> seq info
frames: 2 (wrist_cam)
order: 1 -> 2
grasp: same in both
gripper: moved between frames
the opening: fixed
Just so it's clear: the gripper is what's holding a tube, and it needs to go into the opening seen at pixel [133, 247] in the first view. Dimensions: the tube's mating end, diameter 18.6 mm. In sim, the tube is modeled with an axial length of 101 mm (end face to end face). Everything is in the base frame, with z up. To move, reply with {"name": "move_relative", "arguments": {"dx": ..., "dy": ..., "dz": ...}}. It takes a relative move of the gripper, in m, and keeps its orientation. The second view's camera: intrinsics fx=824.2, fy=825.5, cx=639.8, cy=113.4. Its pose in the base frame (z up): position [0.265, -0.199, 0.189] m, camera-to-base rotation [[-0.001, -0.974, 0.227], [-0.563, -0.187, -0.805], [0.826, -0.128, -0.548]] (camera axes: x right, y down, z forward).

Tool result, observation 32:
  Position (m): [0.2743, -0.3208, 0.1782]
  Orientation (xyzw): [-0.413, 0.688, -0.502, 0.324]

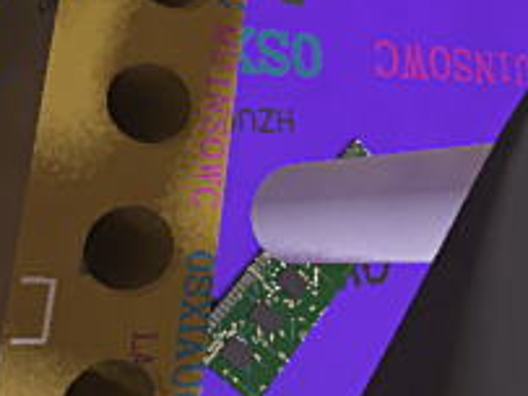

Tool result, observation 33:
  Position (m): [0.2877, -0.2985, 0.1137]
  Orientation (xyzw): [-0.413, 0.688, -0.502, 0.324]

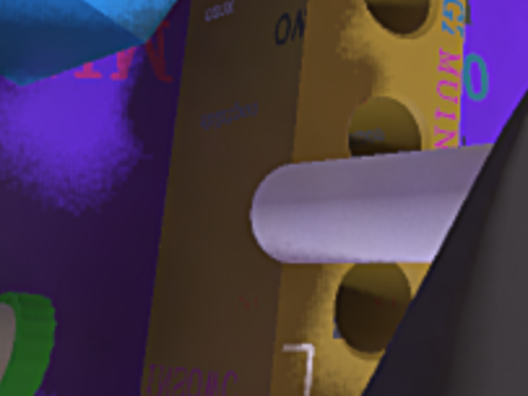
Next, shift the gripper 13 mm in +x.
{"name": "move_relative", "arguments": {"dx": 0.0130, "dy": 0.0000, "dz": 0.0000}}
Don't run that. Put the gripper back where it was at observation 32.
{"name": "move_relative", "arguments": {"dx": -0.0134, "dy": -0.0223, "dz": 0.0645}}
